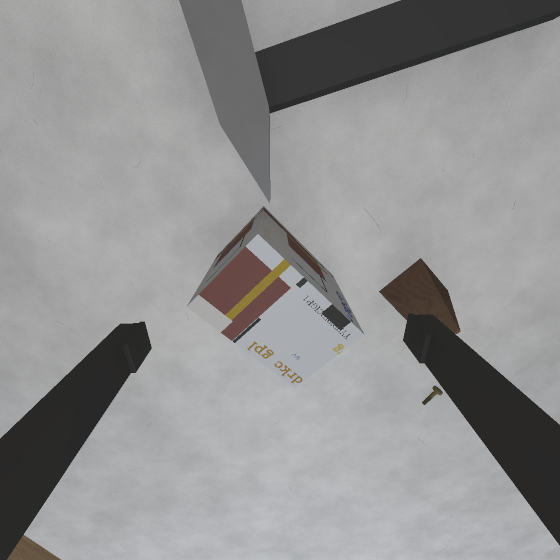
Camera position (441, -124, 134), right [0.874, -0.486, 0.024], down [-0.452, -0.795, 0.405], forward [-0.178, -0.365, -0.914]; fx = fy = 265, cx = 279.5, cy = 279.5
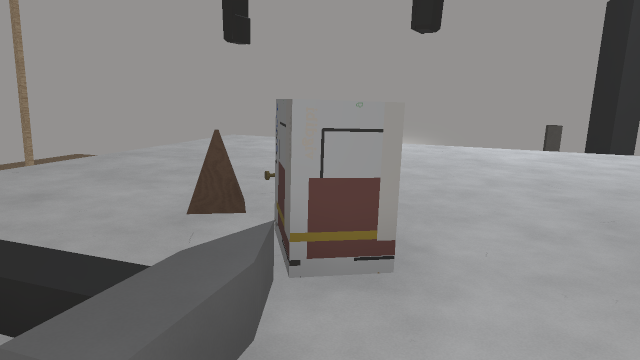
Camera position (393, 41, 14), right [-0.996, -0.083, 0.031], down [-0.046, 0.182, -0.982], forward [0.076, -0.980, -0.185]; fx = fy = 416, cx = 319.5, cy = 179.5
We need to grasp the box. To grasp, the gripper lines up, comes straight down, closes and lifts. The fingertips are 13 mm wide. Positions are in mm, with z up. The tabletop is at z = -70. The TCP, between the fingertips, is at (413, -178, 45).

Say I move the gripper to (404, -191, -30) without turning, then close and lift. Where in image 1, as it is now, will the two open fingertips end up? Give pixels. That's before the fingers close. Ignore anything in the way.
(199, 288) and (348, 284)

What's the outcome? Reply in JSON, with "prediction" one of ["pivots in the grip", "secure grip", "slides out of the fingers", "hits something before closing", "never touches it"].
{"prediction": "secure grip"}
